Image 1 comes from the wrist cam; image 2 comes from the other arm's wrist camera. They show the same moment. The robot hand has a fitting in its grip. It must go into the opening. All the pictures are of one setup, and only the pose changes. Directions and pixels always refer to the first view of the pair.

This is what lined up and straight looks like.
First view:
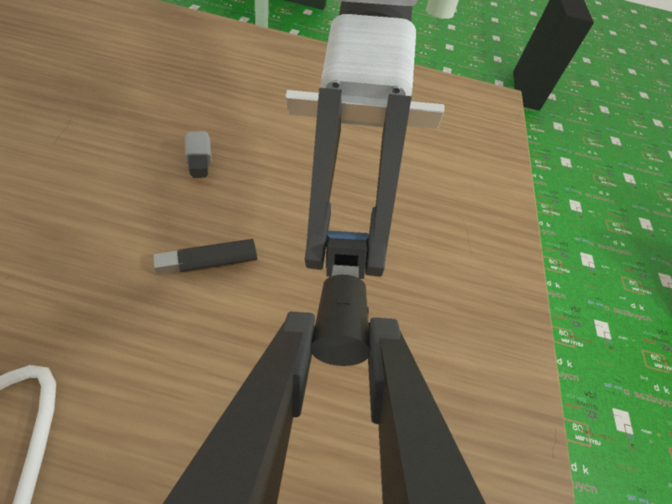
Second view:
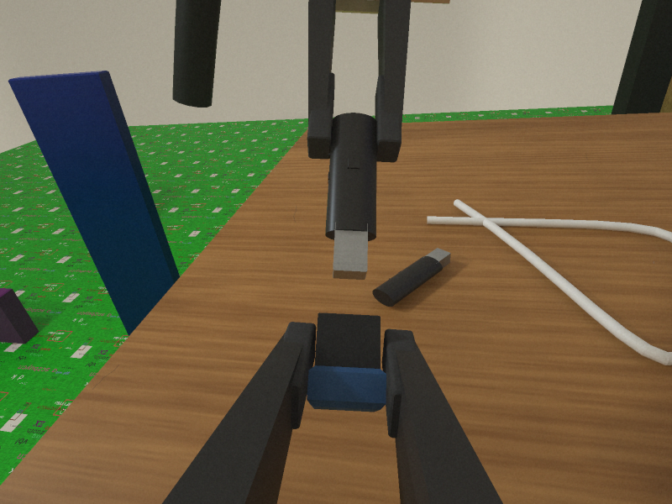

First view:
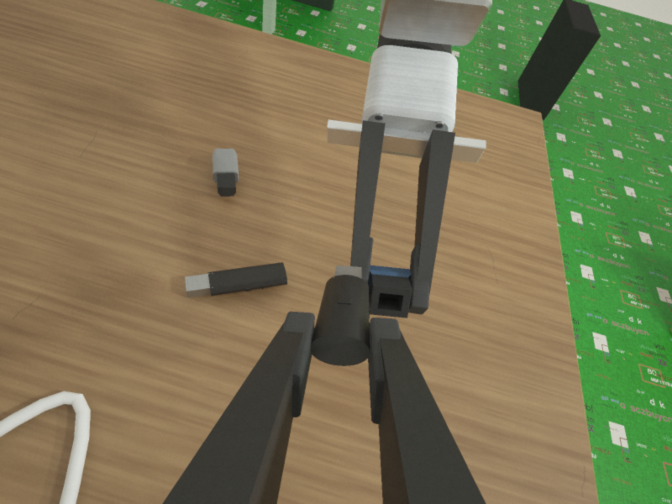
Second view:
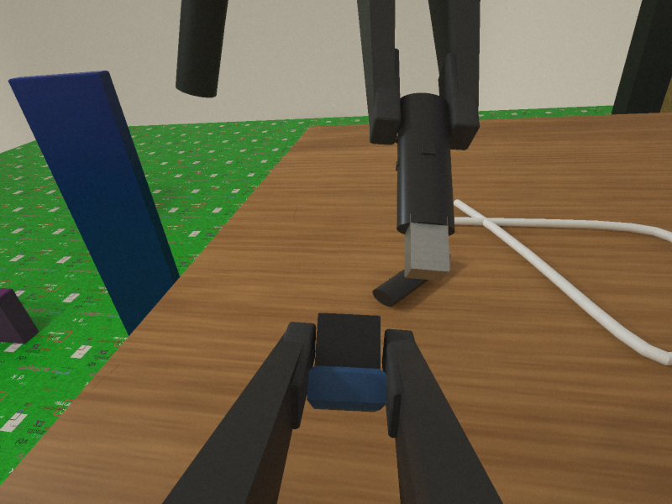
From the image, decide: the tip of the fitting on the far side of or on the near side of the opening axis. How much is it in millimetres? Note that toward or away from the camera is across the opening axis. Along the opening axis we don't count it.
Near side, 19.9 mm

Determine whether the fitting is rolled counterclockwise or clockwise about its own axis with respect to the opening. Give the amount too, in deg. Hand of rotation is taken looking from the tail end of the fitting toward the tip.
Counterclockwise, 2°
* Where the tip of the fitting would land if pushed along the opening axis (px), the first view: [348, 266]
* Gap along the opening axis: 10.5 mm

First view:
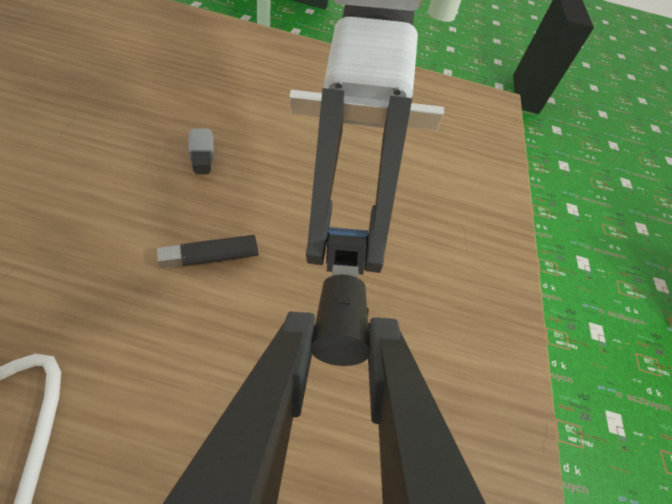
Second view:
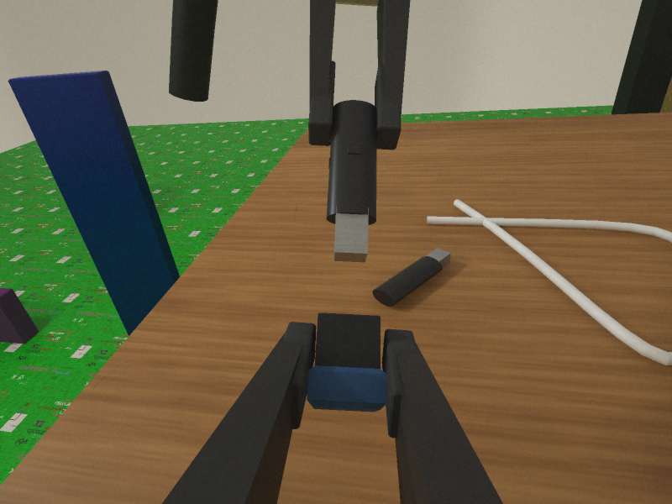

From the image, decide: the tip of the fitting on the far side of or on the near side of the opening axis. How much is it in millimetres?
0.0 mm

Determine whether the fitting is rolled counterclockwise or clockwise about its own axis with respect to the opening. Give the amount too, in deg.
0°
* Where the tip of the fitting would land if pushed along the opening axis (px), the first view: [346, 258]
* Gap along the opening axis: 21.6 mm

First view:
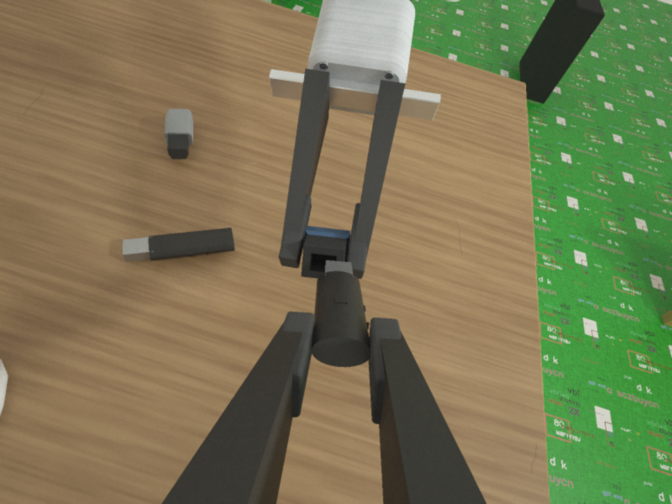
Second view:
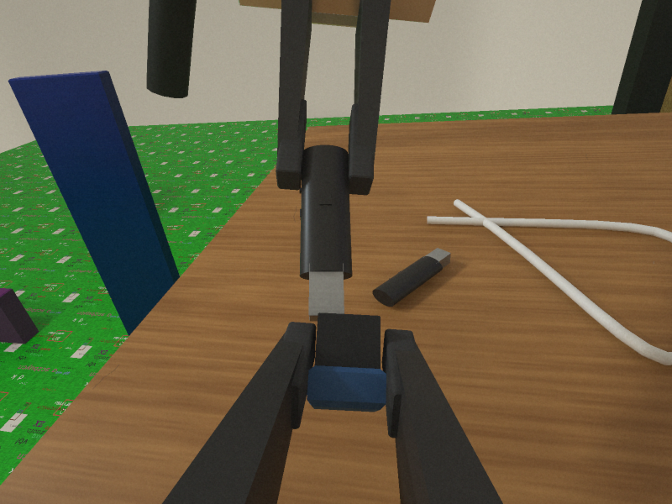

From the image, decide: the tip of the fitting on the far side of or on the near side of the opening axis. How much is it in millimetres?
Far side, 1.3 mm

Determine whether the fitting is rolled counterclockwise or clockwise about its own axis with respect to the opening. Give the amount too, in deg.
Counterclockwise, 1°
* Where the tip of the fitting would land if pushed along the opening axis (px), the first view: [337, 268]
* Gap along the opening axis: 0.7 mm

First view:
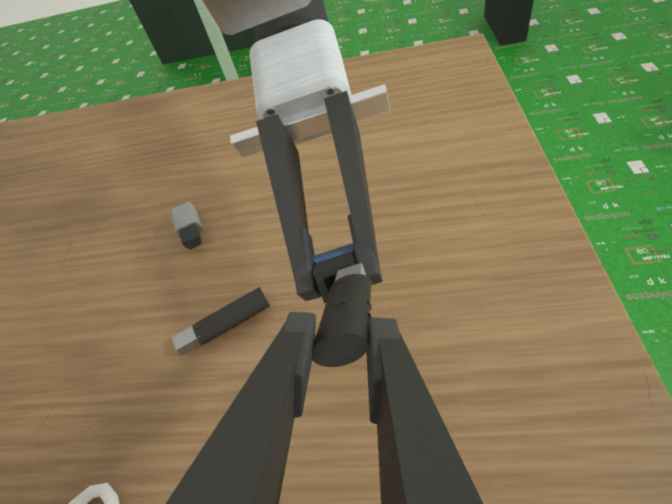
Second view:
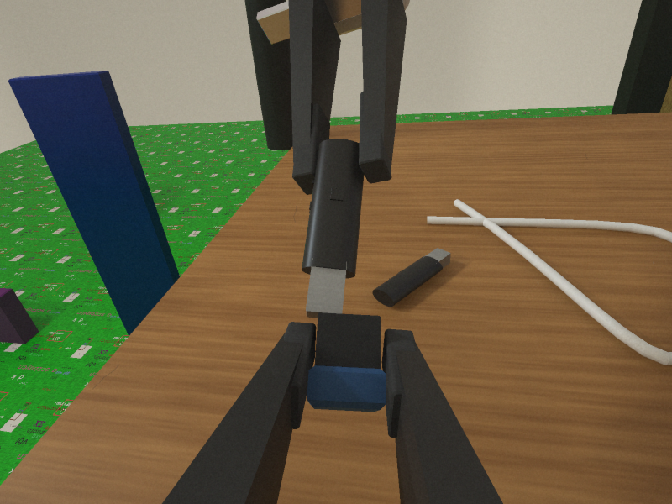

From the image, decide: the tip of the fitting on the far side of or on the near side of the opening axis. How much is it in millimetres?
Near side, 4.8 mm

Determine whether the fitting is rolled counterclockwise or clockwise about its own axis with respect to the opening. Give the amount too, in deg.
Counterclockwise, 2°
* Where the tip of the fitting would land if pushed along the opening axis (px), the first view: [352, 273]
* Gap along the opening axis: 0.5 mm

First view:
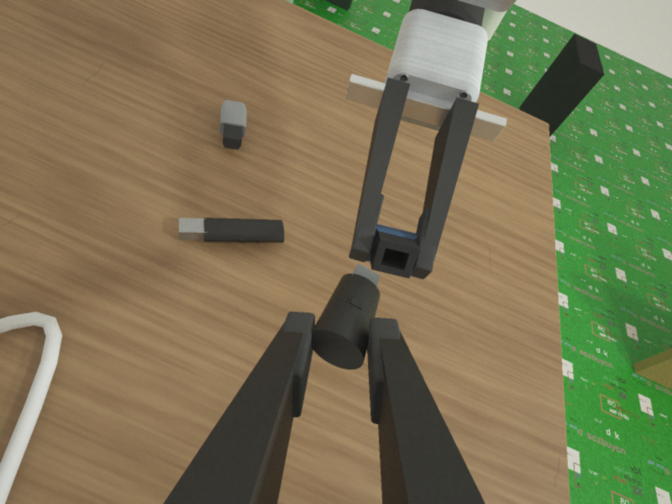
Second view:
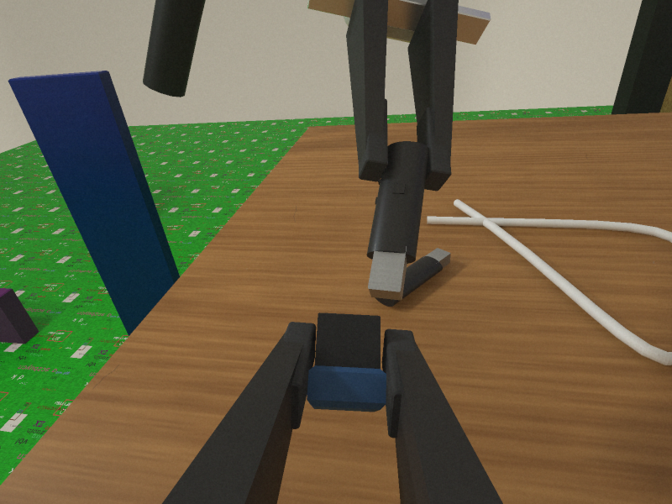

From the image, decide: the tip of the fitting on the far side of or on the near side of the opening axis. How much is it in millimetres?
Far side, 1.3 mm

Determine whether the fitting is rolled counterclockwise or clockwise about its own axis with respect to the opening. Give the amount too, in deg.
Clockwise, 14°
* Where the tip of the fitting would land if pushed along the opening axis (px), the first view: [364, 267]
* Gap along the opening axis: 11.6 mm
